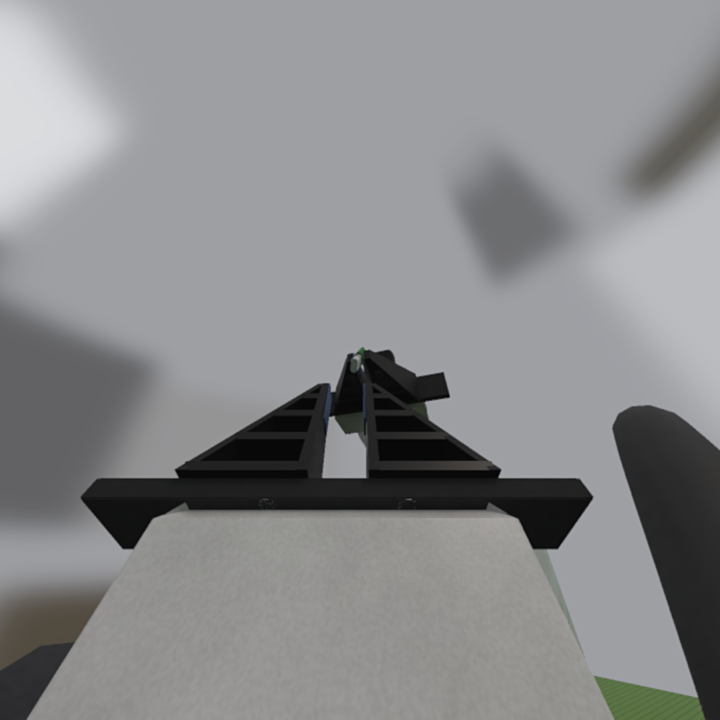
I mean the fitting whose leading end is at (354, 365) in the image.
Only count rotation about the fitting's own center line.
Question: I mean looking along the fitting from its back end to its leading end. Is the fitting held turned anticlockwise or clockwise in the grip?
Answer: Anticlockwise
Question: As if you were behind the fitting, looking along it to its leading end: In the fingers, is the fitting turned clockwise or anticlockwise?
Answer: Anticlockwise
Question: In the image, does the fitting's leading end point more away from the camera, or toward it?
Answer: Toward
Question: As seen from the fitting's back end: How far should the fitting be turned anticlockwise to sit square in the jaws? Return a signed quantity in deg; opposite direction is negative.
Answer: -18.9
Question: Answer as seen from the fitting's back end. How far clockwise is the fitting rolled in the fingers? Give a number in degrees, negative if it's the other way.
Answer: -18.9
